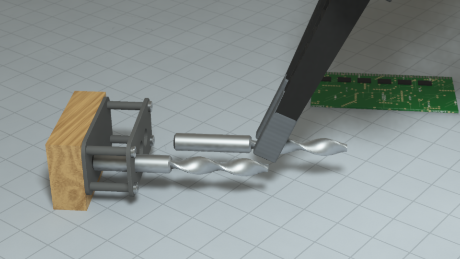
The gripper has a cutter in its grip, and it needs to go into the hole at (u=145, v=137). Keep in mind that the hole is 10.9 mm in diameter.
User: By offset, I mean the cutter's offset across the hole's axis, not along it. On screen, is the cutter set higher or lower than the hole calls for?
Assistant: lower
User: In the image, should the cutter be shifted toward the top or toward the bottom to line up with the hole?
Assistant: Toward the top
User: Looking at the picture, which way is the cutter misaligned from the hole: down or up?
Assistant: Down
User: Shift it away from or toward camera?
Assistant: Away
